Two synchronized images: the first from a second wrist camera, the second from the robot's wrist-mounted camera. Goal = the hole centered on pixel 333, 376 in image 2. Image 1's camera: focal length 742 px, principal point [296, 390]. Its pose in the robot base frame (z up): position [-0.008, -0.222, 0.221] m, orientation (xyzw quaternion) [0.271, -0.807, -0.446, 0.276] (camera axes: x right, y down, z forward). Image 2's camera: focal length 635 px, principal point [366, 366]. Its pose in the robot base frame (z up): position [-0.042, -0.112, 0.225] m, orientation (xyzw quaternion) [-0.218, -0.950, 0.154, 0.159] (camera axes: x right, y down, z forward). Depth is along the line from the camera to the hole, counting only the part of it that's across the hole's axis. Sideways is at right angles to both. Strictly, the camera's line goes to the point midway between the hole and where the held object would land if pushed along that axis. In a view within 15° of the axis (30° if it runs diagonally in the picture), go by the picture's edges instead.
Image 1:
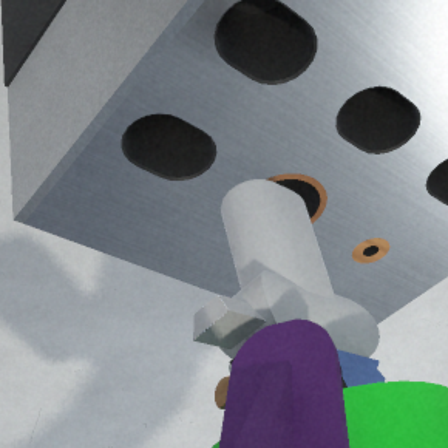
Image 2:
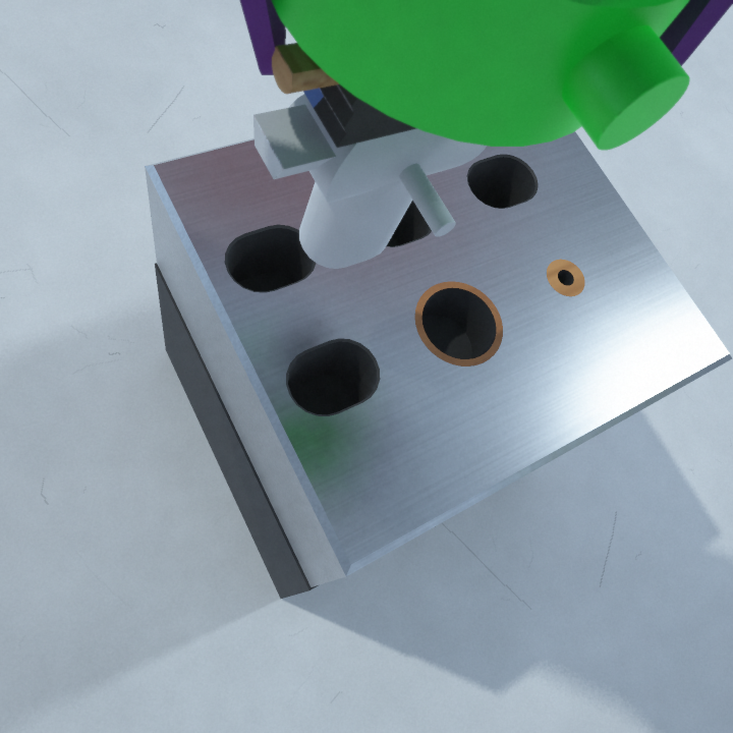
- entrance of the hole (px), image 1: [169, 149]
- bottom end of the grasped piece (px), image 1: [262, 205]
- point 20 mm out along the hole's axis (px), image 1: [183, 225]
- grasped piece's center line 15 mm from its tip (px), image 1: [282, 274]
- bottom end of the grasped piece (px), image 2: [343, 237]
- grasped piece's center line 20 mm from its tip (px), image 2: [377, 161]
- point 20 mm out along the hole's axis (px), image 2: [355, 336]
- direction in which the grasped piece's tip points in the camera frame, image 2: [-0.29, 0.38, 0.88]
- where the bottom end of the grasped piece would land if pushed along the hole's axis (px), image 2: [319, 303]
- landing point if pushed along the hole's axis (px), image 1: [238, 105]
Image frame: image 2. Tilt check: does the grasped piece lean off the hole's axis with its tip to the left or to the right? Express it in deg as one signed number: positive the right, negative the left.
-2
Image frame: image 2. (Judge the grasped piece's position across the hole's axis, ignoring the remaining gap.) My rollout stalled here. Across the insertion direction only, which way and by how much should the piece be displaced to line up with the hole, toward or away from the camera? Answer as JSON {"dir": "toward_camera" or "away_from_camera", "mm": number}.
{"dir": "toward_camera", "mm": 14.0}
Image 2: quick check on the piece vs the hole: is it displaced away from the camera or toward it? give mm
away from the camera, 14.0 mm
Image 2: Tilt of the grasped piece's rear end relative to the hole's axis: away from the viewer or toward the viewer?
away
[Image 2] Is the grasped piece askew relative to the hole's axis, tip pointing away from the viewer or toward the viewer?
toward
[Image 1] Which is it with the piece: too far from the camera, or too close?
Too close to the camera, 7.5 mm.
